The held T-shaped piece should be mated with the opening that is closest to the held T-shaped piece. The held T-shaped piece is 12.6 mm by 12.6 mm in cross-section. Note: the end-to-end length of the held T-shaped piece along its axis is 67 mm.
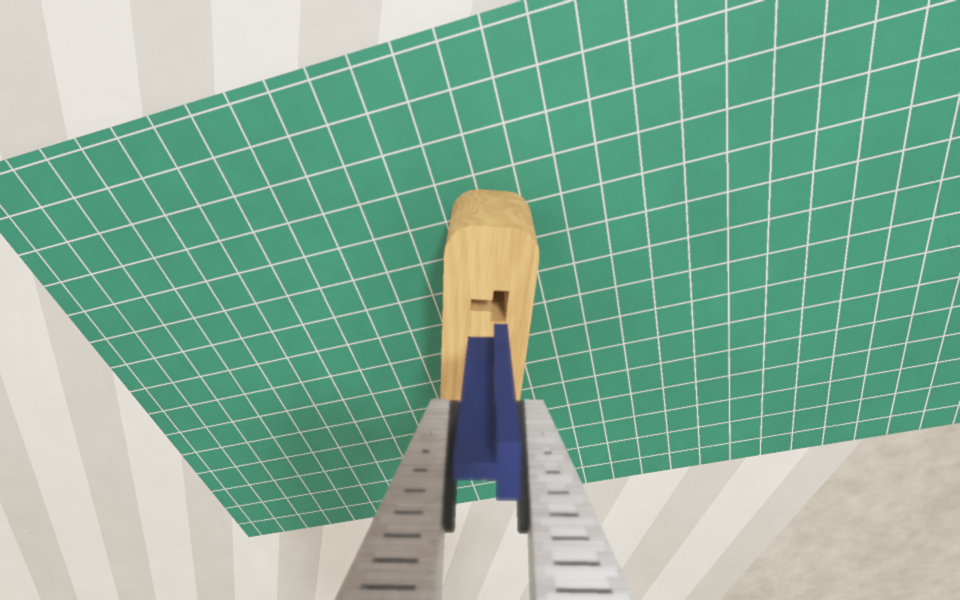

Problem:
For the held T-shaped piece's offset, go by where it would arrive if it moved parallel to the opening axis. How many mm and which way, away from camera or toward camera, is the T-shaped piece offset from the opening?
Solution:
6.3 mm toward the camera.
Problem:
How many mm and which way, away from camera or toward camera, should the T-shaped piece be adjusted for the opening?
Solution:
6.3 mm away from the camera.
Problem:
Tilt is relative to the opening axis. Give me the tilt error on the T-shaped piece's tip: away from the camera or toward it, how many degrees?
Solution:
Away from the camera, 14°
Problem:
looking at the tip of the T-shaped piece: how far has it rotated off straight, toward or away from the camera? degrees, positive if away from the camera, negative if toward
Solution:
+14°
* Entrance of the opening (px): (489, 306)
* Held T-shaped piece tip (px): (487, 341)
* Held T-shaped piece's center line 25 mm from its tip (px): (487, 375)
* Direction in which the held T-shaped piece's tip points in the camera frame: [0.02, -0.28, 0.96]
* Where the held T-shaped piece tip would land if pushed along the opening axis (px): (487, 292)
